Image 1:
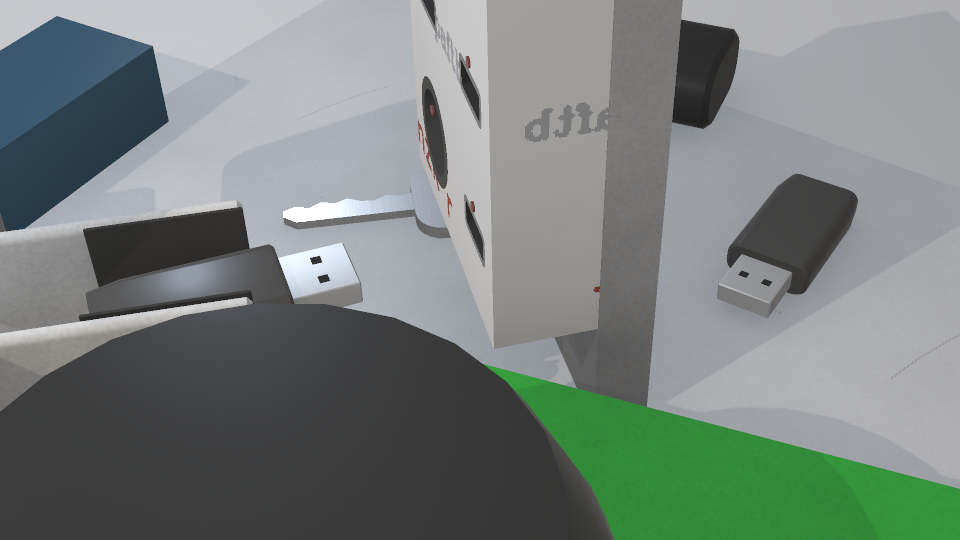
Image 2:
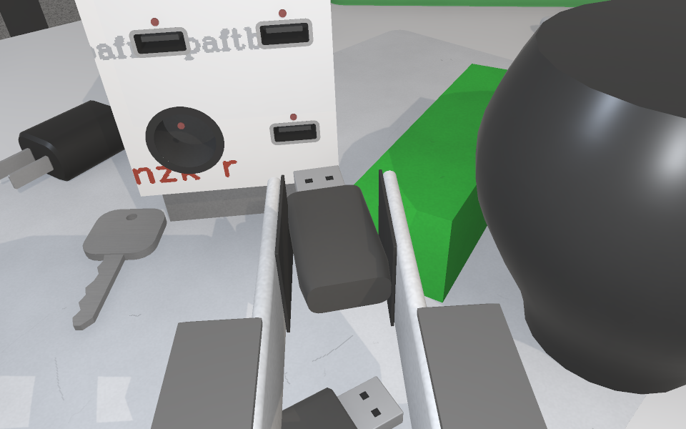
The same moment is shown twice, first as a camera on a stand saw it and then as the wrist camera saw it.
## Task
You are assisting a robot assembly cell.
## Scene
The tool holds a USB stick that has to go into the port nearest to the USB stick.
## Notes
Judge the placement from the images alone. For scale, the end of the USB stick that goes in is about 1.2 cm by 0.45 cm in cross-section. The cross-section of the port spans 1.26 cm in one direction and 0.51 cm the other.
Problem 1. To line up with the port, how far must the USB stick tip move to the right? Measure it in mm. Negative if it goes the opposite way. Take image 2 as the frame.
-5.0

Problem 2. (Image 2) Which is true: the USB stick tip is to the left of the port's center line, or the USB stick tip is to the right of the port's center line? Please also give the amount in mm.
Right, 5.0 mm

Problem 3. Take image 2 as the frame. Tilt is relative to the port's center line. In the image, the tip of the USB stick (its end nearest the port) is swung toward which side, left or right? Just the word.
left

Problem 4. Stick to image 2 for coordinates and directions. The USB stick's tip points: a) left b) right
a

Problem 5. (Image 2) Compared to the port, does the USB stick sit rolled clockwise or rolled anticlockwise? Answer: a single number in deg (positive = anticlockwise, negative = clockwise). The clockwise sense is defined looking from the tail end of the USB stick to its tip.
-0.2

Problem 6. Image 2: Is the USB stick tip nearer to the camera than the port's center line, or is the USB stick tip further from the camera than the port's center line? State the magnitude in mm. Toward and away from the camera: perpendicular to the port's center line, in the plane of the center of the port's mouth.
Further, 0.2 mm
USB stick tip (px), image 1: [353, 271]
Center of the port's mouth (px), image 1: [474, 230]
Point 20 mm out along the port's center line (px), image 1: [365, 249]
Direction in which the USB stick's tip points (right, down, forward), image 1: [0.94, -0.24, 0.24]
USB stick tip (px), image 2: [316, 174]
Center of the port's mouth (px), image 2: [295, 132]
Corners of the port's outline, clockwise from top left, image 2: [272, 126], [315, 123], [316, 138], [275, 142]
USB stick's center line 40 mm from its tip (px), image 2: [345, 280]
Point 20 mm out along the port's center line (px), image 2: [297, 169]
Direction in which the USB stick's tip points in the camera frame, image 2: [-0.19, -0.60, 0.78]
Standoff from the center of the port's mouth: 23.1 mm
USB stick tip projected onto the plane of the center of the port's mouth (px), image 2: [312, 132]
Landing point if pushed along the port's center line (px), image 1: [481, 248]
